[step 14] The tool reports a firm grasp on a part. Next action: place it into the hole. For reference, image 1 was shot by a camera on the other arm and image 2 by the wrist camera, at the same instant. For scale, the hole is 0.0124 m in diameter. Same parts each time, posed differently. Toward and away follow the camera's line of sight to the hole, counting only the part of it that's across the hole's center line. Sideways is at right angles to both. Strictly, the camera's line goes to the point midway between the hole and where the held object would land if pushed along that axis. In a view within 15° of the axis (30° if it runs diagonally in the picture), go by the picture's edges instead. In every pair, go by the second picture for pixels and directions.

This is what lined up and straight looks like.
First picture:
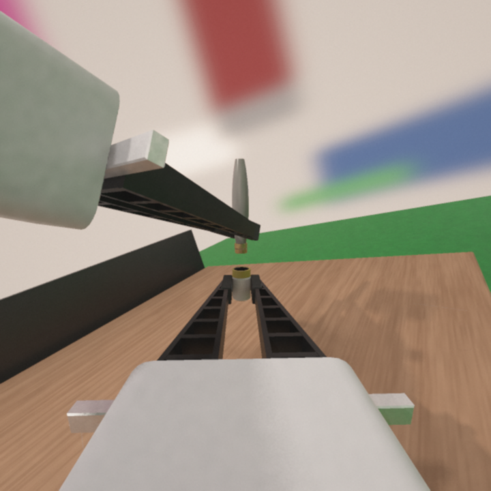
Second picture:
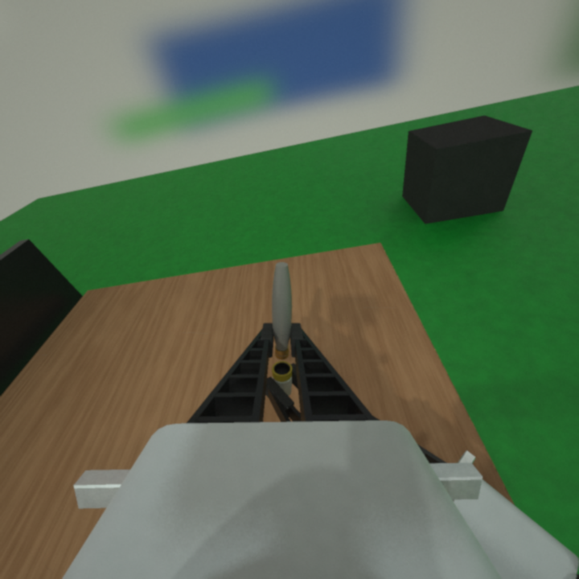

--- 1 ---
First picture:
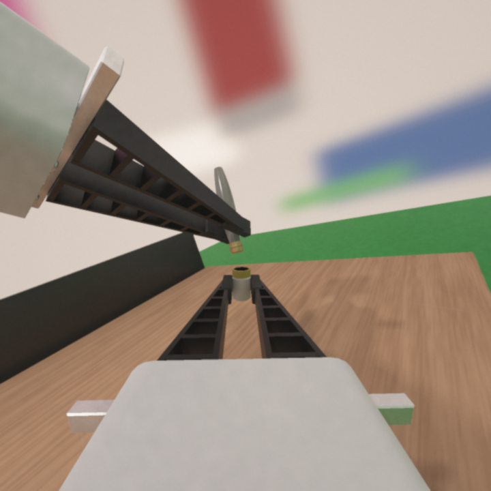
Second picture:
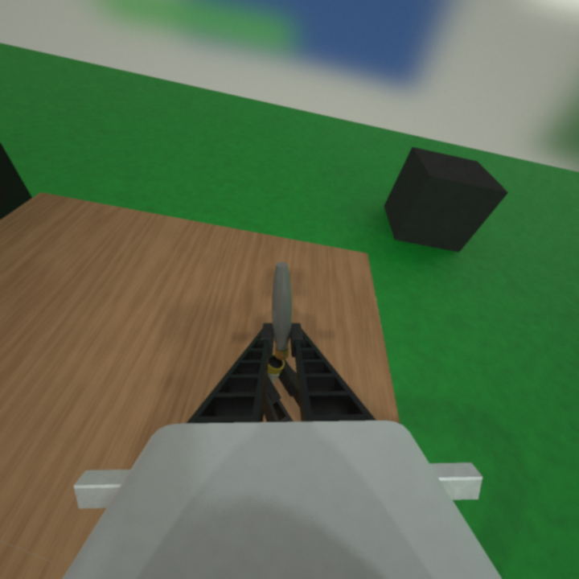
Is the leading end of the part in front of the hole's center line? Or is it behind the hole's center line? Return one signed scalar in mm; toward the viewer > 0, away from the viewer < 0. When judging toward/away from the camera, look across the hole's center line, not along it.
5
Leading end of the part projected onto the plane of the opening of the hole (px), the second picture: x=275, y=366
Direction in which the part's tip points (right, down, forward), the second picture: [-0.01, 0.87, 0.50]

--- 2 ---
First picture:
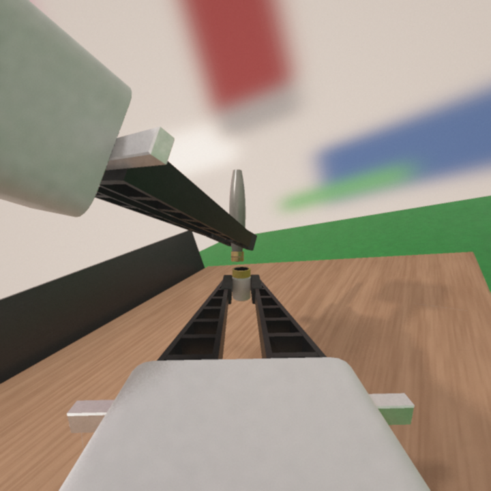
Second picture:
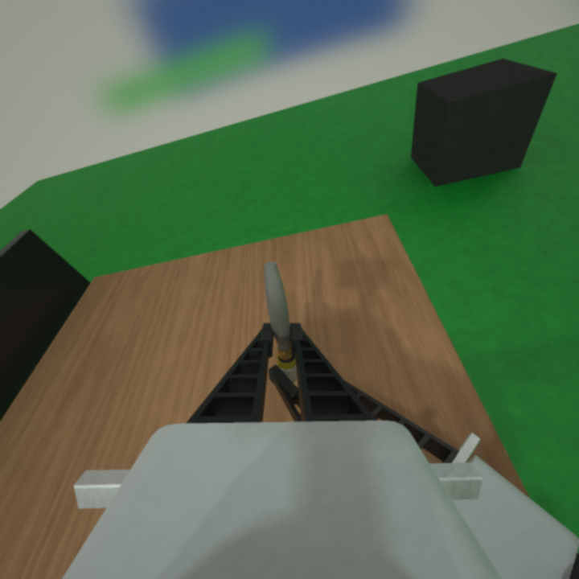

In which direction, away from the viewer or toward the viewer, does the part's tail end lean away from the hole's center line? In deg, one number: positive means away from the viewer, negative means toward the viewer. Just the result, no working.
7.7

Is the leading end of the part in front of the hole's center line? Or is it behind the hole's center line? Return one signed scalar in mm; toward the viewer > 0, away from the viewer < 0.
5
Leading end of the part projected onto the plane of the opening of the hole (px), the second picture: x=286, y=361
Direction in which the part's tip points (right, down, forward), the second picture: [0.13, 0.87, 0.48]
